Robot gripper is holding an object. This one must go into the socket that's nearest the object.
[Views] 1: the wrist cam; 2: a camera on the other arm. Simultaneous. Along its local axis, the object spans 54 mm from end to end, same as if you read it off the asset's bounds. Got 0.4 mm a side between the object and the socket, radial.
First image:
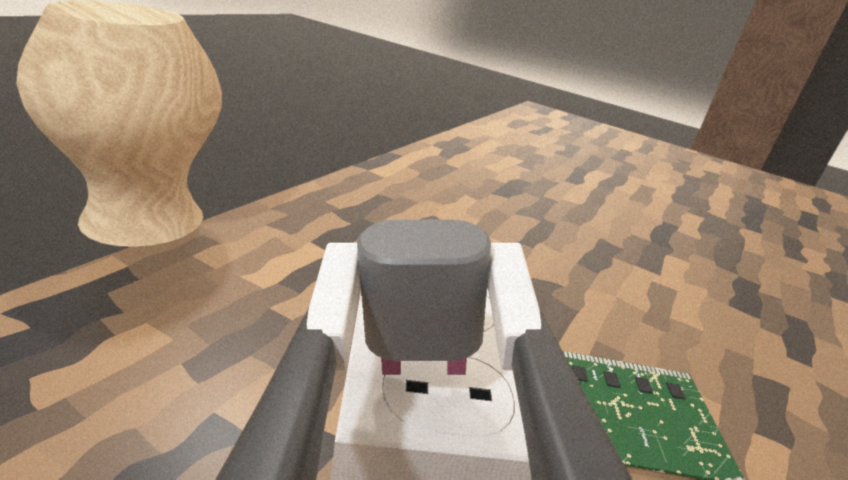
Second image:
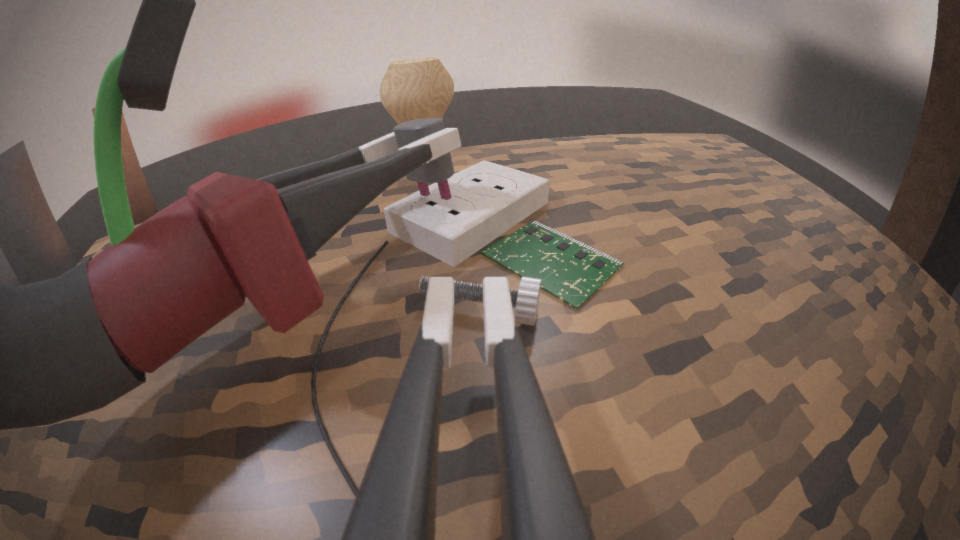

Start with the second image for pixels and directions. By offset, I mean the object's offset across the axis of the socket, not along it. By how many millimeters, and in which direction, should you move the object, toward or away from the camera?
9 mm toward the camera

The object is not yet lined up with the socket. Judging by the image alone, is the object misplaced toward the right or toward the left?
Toward the left

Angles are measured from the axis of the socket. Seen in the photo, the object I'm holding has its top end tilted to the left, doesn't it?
Yes

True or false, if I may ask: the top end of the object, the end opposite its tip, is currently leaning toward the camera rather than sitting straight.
False

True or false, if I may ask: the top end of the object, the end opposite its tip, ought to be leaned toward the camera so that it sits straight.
True

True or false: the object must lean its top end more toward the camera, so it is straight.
True
